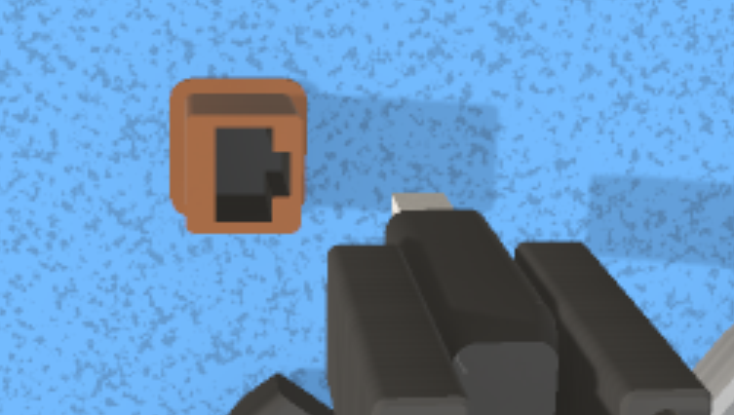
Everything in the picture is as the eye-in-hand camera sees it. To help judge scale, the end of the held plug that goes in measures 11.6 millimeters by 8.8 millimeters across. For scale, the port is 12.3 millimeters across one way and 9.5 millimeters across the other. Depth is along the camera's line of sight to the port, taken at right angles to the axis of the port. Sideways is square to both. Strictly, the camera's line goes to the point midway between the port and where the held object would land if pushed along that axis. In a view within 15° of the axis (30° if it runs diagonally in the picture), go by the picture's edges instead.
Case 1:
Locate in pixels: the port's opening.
(243, 174)
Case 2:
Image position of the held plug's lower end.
(416, 237)
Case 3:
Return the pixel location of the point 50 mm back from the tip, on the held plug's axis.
(492, 386)
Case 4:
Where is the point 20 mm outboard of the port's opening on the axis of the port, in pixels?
(252, 214)
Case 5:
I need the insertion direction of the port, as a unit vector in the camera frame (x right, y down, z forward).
[-0.01, -0.33, 0.94]
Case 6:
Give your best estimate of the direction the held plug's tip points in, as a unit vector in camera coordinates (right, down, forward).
[0.01, -0.35, 0.94]
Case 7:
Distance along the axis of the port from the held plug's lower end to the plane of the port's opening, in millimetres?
Unclear when looking along the axis: about 0 to 16 mm. A look from the side would settle it.
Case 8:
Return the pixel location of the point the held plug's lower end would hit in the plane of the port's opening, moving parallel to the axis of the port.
(414, 234)
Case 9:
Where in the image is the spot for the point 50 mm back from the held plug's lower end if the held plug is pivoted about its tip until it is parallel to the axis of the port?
(501, 377)
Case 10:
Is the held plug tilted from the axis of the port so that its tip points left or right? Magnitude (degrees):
Right, 1.2°
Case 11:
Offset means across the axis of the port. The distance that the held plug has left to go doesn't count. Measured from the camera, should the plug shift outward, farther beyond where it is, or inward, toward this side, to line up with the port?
Inward
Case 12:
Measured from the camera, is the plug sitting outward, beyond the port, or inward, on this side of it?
Outward
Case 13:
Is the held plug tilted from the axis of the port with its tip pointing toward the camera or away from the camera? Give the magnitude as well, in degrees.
Toward, 0.6°
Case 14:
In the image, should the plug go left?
Yes
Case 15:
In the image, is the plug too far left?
No
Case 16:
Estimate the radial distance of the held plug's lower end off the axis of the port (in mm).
23.2 mm
